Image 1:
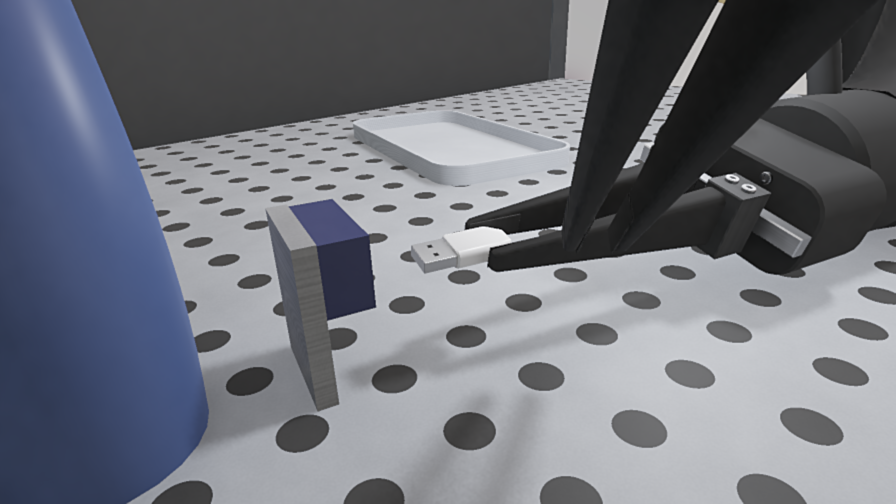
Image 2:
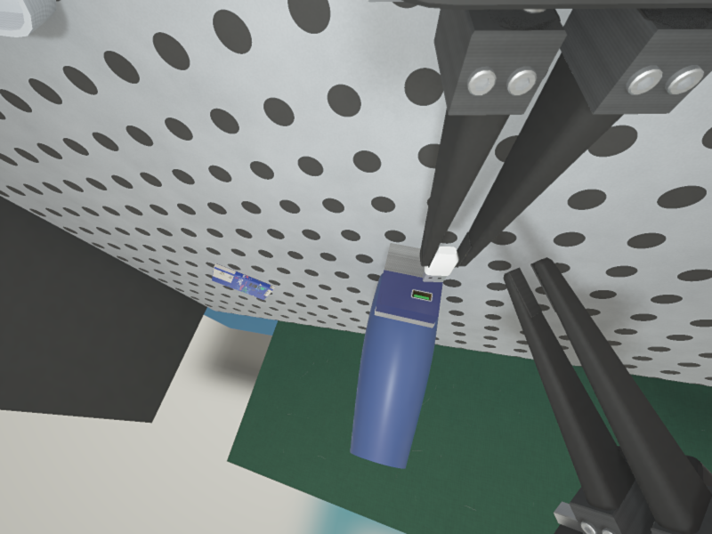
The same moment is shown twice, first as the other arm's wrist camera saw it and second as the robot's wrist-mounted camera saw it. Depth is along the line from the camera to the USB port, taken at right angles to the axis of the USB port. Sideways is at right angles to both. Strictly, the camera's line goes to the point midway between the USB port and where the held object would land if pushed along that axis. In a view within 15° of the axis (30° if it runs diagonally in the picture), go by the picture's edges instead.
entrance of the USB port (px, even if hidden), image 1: [360, 257]
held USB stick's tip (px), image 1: [417, 259]
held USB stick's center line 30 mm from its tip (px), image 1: [494, 242]
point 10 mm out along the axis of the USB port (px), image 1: [388, 250]
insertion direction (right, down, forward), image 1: [-0.89, 0.21, -0.41]
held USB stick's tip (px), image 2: [432, 278]
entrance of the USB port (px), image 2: [421, 295]
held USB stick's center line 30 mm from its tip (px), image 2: [445, 254]
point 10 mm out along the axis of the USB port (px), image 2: [424, 289]
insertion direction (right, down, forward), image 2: [0.03, 0.45, 0.89]
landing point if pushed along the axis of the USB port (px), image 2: [427, 290]
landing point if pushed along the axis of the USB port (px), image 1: [364, 271]
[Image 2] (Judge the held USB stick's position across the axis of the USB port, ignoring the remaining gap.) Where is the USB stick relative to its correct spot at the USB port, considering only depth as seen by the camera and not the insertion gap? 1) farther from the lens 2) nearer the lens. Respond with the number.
1
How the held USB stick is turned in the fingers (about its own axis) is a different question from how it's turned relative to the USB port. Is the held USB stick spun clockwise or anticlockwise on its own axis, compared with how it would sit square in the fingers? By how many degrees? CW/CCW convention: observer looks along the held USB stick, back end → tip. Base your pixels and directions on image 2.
clockwise, 3°
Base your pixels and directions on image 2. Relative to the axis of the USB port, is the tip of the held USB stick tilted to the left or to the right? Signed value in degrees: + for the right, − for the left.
-2
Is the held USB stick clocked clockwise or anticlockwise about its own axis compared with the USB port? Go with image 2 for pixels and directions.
anticlockwise
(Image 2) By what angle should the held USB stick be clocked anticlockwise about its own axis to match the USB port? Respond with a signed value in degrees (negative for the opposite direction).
-11
